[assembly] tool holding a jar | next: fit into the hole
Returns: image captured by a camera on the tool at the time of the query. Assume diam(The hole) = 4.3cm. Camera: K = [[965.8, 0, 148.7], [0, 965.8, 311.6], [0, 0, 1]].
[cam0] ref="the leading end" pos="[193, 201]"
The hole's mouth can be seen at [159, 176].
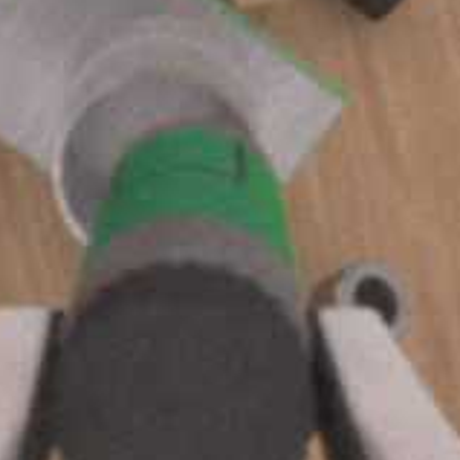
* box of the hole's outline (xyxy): [60, 76, 257, 267]
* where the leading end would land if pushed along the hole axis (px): [189, 167]
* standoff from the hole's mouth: 21.8 mm
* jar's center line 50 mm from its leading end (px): [186, 311]
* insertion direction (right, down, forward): [0.01, -0.43, 0.90]
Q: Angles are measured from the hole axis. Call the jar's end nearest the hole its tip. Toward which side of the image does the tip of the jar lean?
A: Right
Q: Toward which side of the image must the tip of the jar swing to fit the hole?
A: Left
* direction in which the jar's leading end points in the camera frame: [0.06, -0.43, 0.90]
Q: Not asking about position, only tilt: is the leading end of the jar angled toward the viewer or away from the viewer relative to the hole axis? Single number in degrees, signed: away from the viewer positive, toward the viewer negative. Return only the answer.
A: 0
